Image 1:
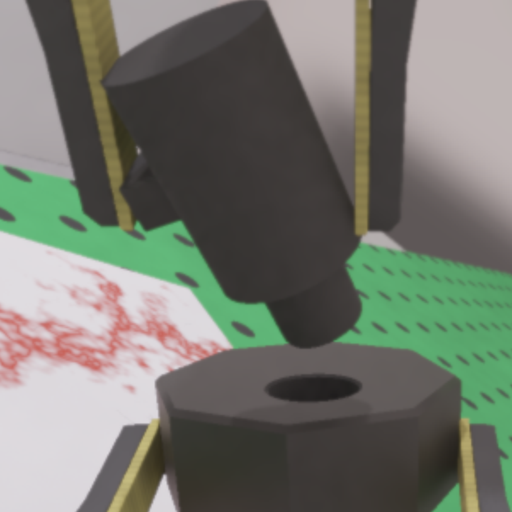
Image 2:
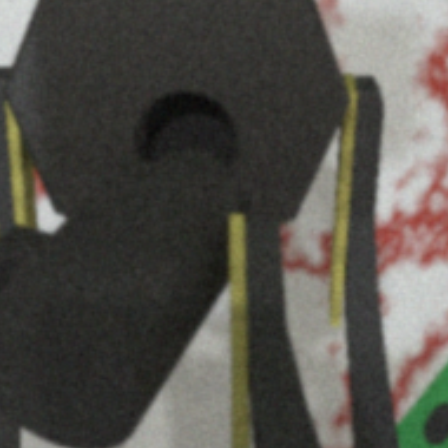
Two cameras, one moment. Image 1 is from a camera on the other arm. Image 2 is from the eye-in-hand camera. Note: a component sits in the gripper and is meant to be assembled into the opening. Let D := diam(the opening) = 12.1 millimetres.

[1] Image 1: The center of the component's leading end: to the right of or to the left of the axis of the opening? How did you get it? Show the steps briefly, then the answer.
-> Tip at (323,321), opening at (313,387)
Gap along the axis ≈ 9.5 mm
Pushed straight in, it lands at (326,395)
Its miss has a component of 12.6 px to the right
Scale that way ≈ 7.76 px/mm
Offset = 12.6 / 7.76 = 1.6 mm
Answer: right
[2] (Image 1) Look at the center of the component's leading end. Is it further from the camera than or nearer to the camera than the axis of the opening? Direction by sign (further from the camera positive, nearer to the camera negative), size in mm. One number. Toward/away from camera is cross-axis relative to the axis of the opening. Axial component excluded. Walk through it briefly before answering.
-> Tip at (323,321), opening at (313,387)
Gap along the axis ≈ 9.5 mm
Pushed straight in, it lands at (326,395)
Its miss has a component of 8.8 px nearer to the camera
Scale that way ≈ 2.27 px/mm
Offset = 8.8 / 2.27 = 3.9 mm
Answer: -3.9
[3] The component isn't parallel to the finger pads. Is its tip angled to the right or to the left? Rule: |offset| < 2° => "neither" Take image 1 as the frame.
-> right
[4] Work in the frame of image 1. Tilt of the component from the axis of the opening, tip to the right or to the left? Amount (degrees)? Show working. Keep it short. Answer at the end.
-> Tip at (323,321)
30 mm back along its center line: (204,82)
If it were straight, that would be at (313,51)
The difference has a component of 106.0 px to the left
At about 9.72 px/mm, that's 106.0 / 9.72 = 10.9 mm
Its tail end leans asin(10.9 / 30) = 21° that way, so its tip points to the right
Answer: right, 21°
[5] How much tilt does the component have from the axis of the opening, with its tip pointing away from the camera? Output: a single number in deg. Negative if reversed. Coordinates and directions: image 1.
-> 20
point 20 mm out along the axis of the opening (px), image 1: (306,230)
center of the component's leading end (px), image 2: (197,187)
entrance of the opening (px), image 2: (186,142)
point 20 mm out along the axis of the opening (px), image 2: (172,171)
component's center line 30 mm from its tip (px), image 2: (74,350)
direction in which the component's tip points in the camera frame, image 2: [0.36, -0.54, 0.76]
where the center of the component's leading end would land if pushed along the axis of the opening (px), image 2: (202,173)
